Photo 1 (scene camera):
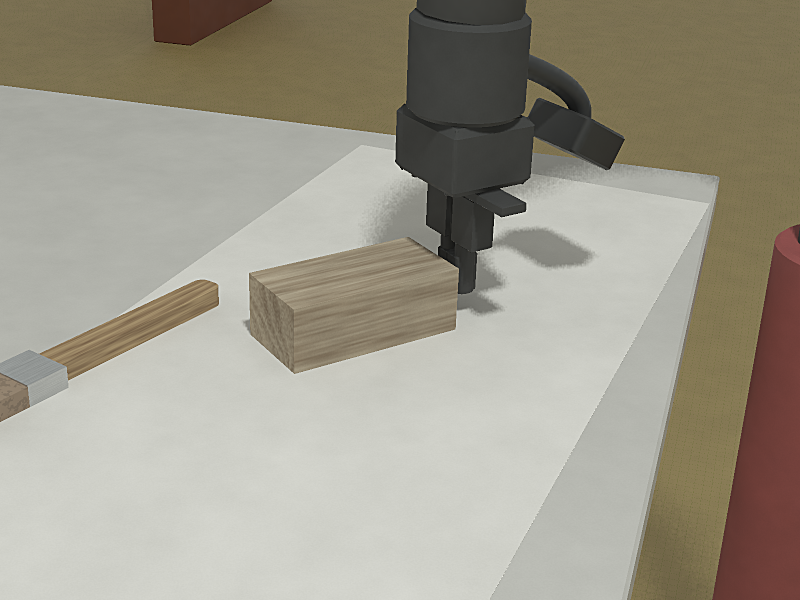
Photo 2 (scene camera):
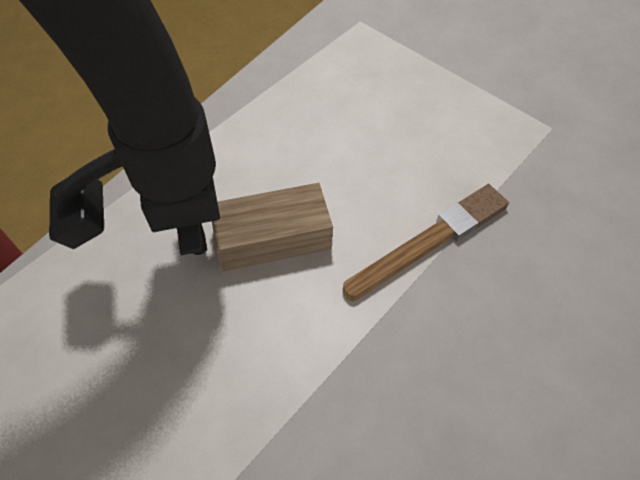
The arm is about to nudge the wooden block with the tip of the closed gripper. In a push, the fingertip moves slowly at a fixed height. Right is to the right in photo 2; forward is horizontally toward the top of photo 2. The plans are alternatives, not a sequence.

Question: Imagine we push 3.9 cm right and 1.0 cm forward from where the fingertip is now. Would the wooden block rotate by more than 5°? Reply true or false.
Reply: false

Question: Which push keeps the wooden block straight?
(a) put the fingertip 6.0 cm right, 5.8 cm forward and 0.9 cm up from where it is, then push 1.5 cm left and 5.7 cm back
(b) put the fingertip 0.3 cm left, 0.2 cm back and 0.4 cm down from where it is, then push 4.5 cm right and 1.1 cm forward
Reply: (b)

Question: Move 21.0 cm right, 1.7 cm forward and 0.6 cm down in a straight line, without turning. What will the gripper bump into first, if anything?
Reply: The wooden block

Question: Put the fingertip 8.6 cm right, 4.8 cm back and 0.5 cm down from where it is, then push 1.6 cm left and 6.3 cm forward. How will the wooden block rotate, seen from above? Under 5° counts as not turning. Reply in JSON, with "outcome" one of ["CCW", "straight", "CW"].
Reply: {"outcome": "straight"}

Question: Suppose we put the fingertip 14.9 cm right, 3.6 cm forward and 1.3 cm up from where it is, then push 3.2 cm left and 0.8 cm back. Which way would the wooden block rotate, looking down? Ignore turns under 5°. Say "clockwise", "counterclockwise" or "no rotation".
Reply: no rotation

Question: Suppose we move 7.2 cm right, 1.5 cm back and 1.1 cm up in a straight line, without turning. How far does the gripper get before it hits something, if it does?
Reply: About 1.2 cm

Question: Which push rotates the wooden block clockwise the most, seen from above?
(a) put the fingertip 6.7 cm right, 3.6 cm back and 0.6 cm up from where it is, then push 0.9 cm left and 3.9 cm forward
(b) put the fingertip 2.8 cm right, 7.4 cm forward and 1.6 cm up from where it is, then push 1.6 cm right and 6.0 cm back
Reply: (a)
